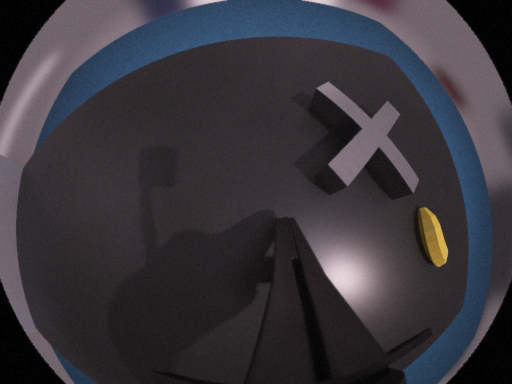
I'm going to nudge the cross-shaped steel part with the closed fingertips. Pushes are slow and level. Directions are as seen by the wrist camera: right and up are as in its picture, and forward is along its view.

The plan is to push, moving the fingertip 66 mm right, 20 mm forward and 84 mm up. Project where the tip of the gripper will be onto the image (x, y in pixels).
(342, 135)

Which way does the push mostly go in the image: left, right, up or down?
up

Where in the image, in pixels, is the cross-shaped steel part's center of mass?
(366, 140)

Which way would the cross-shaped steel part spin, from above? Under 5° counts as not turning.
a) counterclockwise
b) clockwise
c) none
b

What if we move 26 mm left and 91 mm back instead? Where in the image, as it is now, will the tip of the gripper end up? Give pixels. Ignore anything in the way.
(243, 289)

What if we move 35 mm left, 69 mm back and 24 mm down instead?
(226, 306)
